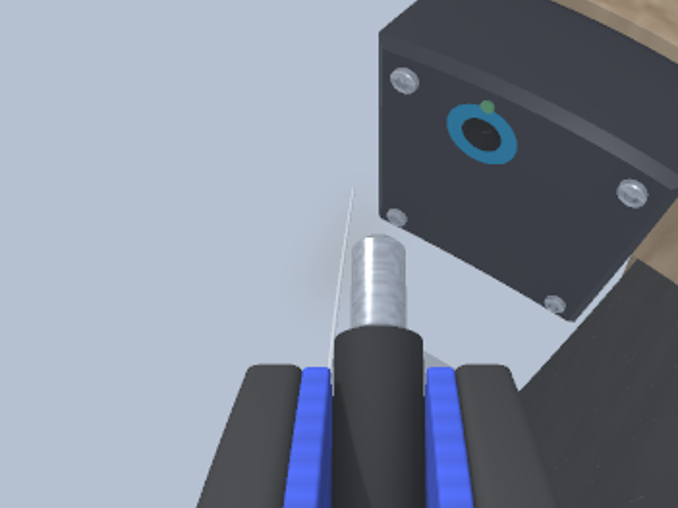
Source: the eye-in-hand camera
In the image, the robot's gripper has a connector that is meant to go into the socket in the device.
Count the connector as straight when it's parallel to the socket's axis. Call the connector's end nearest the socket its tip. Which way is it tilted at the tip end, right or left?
left

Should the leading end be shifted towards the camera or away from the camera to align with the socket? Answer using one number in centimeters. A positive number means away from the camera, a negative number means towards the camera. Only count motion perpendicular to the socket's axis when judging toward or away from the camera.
+0.78

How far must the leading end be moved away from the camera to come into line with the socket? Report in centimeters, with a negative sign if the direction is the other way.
+0.78
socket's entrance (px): (481, 135)
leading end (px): (378, 244)
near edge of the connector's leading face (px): (383, 234)
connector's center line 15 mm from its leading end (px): (378, 382)
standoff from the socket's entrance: 2.81 cm
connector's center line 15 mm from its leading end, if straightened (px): (296, 359)
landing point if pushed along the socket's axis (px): (493, 96)
